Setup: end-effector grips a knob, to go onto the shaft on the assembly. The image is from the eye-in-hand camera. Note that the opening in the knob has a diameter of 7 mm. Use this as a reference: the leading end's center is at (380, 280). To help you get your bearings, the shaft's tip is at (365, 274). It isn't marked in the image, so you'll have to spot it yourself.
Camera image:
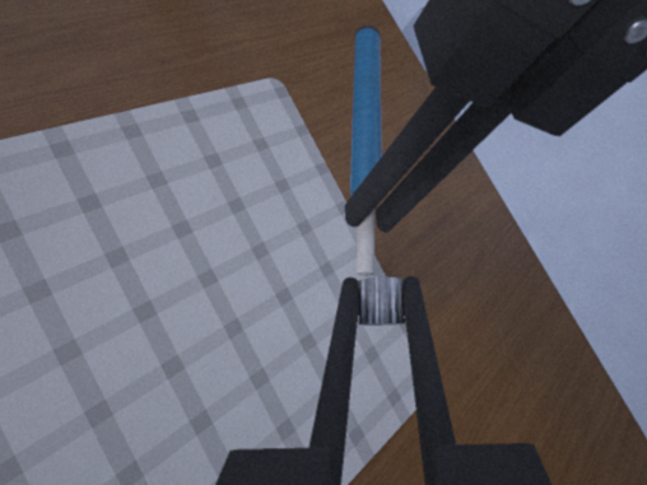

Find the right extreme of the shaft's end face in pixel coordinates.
(374, 273)
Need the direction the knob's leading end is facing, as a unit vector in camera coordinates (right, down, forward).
[-0.02, -0.91, 0.42]
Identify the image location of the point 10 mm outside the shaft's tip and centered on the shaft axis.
(364, 303)
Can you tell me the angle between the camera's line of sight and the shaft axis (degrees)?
78 degrees
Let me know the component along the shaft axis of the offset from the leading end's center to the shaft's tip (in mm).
2.4 mm
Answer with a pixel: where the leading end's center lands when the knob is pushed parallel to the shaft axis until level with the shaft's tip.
(380, 273)
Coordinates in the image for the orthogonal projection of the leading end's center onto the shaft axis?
(365, 280)
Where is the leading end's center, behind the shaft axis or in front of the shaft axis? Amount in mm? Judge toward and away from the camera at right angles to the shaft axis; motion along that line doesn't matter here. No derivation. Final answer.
behind, 0.1 mm
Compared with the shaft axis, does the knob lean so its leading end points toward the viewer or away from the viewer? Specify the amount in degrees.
toward, 2 degrees
